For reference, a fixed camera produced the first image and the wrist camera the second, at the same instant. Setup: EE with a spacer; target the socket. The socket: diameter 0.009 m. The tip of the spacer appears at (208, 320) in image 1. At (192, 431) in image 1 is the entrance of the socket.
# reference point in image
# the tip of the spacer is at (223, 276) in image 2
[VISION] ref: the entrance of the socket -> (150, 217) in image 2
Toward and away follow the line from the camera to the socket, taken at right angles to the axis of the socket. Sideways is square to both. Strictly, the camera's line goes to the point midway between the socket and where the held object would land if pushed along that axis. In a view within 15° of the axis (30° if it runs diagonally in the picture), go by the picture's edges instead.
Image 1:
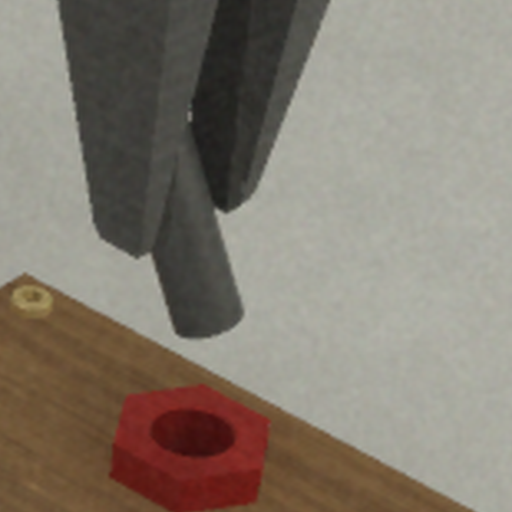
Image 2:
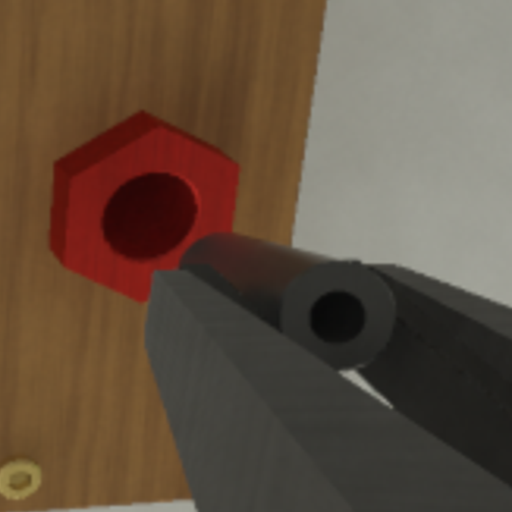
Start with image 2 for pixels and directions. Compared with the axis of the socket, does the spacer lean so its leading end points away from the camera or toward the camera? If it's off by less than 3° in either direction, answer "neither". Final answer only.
away
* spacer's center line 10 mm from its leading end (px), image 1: (184, 239)
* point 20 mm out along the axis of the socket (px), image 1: (211, 277)
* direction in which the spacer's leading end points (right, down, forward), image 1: [0.29, 0.88, 0.37]
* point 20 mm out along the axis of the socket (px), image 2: (242, 311)
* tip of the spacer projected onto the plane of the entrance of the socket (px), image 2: (160, 214)
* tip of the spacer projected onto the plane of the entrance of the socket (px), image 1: (195, 426)
